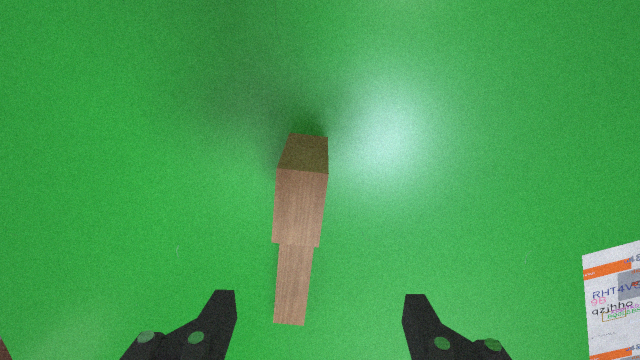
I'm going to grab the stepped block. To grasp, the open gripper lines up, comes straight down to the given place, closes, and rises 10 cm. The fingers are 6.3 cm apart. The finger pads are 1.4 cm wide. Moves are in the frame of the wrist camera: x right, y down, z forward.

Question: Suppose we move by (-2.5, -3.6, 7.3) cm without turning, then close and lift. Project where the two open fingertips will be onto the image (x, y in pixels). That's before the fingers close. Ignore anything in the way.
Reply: (225, 197) and (330, 200)

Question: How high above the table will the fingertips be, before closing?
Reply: 4.3 cm

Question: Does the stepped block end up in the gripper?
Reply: Yes

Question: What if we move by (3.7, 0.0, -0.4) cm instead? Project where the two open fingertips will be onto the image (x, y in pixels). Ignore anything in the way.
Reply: (333, 309) and (507, 313)

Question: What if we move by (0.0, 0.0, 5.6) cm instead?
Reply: (261, 266) and (377, 268)

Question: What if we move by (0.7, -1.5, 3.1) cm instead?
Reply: (267, 248) and (401, 251)
